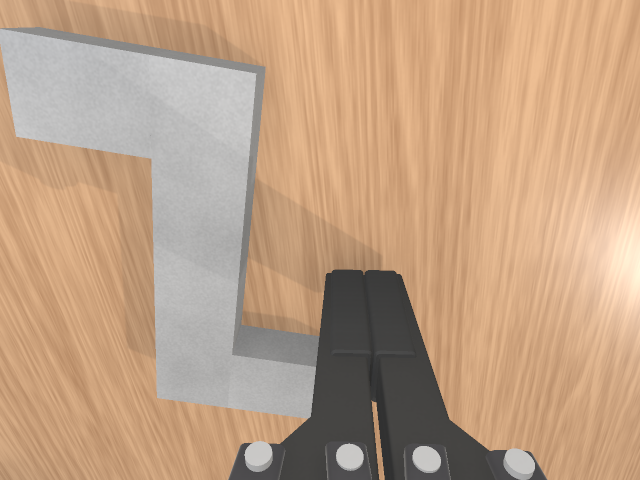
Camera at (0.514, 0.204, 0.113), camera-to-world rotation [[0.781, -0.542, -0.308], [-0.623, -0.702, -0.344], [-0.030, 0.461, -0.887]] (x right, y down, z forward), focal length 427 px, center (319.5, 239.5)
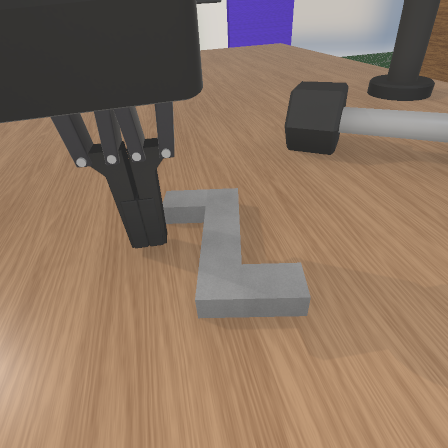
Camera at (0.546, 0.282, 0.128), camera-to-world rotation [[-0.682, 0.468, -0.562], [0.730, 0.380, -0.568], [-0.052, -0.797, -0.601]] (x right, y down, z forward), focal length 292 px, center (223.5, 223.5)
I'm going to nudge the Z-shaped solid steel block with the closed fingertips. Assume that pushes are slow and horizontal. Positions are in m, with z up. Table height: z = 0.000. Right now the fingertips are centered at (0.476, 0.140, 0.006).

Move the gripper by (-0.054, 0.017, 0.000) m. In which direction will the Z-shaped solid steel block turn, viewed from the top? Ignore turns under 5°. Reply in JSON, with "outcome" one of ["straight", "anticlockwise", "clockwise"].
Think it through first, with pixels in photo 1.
The push goes from (362, 291) to (198, 342).
In photo 1, it goes mostly left.
The center of mass is at (203, 255).
The push's line passes below the center of mass.
Pushing left, below the center of mass, turns it clockwise.
Answer: {"outcome": "clockwise"}
